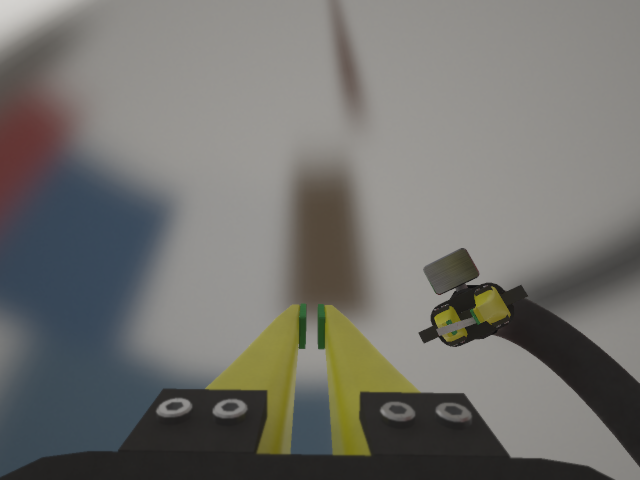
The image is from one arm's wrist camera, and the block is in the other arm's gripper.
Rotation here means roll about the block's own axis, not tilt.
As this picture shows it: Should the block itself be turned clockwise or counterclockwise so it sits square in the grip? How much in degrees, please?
counterclockwise, 6 deg
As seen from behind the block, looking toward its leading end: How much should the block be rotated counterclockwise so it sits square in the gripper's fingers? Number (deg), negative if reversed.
-6
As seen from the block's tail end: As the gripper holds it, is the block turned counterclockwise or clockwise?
counterclockwise
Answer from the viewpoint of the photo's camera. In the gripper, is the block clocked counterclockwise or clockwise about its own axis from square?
clockwise
